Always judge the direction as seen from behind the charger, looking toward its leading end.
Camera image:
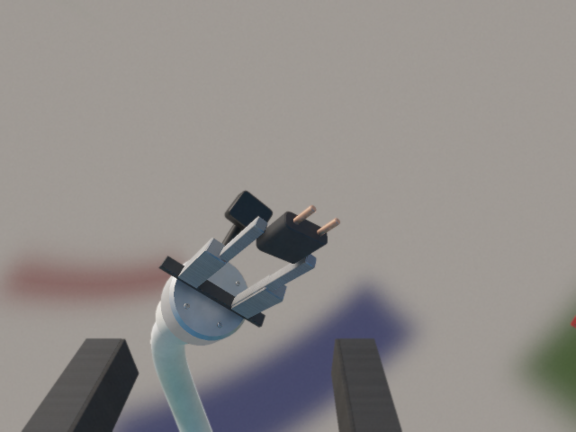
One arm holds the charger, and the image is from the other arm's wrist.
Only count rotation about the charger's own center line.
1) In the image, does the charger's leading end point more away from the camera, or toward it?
toward
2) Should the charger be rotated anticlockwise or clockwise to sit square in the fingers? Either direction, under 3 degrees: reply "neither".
anticlockwise
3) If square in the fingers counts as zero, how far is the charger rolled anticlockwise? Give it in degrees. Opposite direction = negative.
-14
